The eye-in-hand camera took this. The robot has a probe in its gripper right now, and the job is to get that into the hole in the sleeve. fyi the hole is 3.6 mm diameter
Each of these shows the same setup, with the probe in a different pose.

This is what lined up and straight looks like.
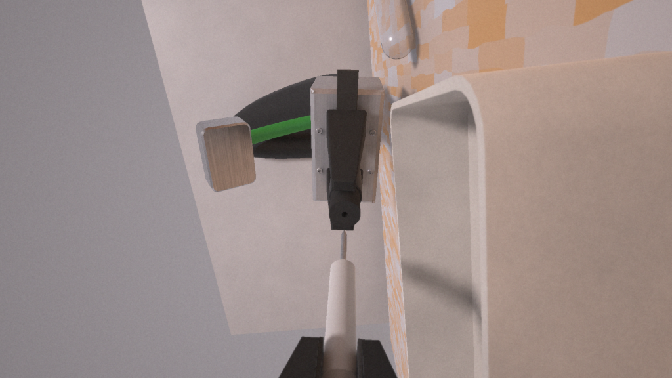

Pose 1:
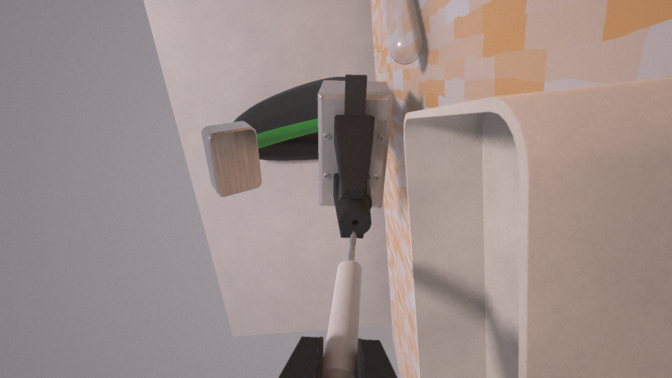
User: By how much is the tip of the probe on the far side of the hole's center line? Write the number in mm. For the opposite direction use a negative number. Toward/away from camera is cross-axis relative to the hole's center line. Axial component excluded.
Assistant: -2.6
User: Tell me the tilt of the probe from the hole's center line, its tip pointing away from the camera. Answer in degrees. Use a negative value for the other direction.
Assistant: 1
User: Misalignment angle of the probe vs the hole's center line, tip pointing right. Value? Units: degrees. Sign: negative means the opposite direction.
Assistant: 4
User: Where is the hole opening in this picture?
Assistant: [355, 222]
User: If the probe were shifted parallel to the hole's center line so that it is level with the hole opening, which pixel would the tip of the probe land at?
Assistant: [353, 218]

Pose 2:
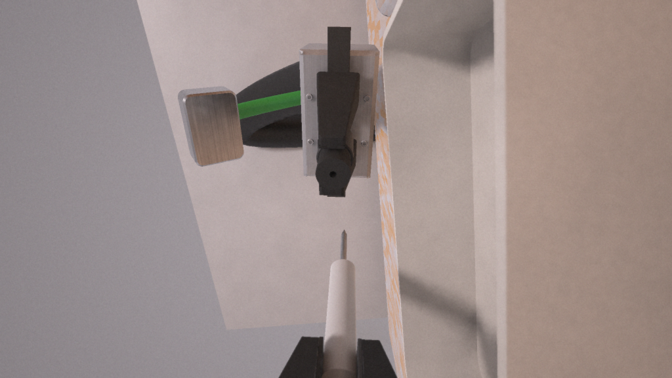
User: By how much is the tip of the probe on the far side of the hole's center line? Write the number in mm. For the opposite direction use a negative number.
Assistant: 26.5
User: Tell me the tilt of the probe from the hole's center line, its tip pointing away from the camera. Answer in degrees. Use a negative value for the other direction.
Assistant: 0
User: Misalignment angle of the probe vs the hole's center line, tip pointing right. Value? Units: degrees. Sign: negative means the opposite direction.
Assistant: 0
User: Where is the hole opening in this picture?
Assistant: [333, 174]
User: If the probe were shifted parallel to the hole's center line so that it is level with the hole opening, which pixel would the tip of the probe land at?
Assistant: [344, 220]

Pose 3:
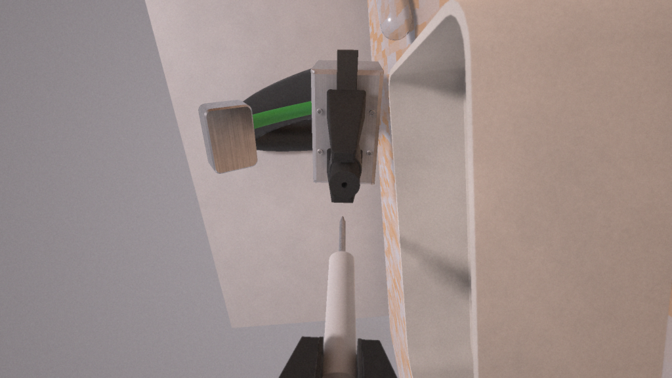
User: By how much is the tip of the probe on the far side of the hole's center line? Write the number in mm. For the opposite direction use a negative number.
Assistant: 3.2
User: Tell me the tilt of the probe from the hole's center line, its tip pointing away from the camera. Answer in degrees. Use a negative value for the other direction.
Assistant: -7
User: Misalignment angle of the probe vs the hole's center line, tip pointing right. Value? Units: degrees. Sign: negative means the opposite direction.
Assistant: -1
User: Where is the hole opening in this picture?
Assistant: [344, 185]
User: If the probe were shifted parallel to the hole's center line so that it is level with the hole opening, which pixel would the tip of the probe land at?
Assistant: [343, 190]

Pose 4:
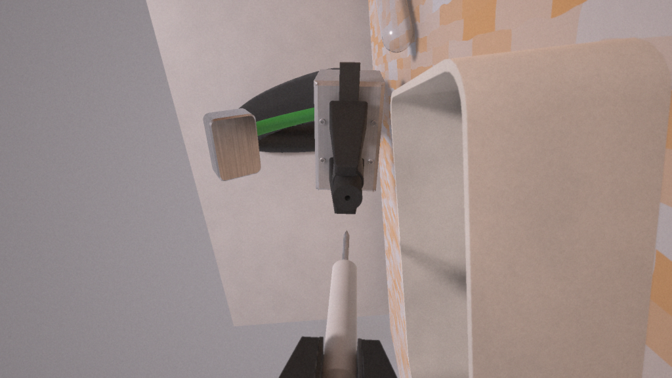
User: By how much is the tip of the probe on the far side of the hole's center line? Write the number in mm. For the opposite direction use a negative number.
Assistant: 2.3
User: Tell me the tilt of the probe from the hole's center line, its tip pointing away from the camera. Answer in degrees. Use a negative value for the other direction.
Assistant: 1
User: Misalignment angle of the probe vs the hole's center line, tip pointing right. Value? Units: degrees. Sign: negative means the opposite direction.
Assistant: 1
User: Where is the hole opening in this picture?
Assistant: [347, 198]
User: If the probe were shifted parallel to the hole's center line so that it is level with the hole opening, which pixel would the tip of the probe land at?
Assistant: [347, 201]

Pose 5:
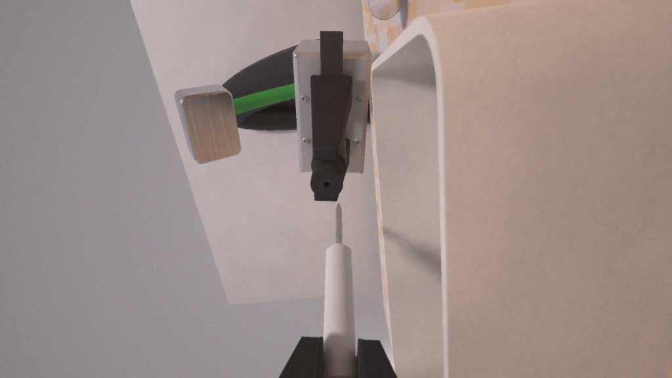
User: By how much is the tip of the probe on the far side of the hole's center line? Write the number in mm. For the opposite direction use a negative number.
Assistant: -1.9
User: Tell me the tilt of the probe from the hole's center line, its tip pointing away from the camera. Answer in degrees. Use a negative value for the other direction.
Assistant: -9
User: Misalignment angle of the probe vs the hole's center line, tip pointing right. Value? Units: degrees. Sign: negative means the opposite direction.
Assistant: -2
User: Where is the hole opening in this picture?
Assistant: [326, 184]
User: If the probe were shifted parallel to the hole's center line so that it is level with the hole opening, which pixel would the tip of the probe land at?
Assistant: [339, 182]

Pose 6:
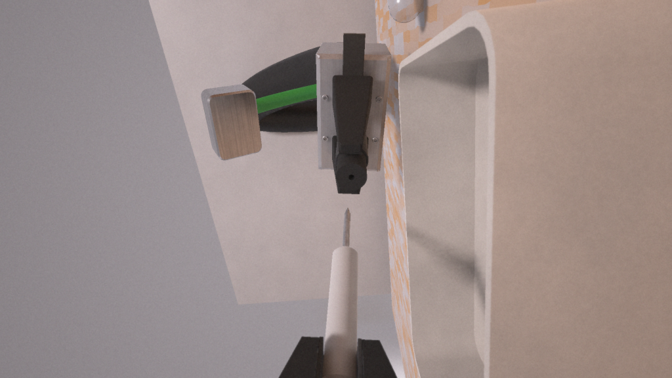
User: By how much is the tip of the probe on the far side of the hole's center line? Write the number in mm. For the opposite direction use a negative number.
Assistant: 0.3
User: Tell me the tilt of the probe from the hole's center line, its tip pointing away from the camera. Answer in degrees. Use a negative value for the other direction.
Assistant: -8
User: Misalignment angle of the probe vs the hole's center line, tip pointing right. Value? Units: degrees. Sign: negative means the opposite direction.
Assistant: 1
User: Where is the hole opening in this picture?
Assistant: [351, 177]
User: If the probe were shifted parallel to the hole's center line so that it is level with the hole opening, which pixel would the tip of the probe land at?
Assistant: [348, 177]

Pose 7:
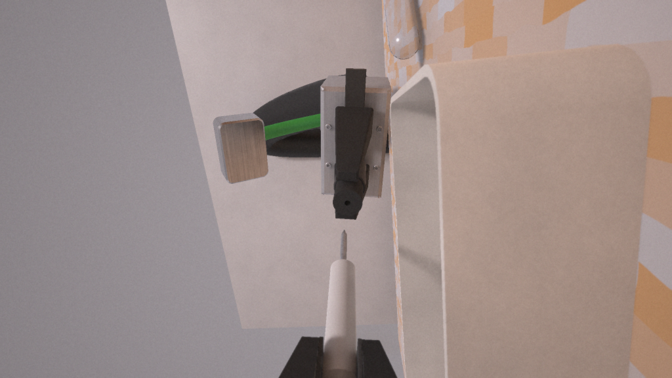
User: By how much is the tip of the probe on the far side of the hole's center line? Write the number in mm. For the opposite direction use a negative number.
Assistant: -0.3
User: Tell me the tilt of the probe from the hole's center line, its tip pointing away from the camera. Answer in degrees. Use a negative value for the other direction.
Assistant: 0
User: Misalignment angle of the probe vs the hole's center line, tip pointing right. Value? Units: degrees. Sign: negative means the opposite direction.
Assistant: -3
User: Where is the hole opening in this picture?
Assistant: [347, 203]
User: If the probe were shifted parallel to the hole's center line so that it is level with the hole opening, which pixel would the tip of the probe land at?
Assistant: [347, 202]
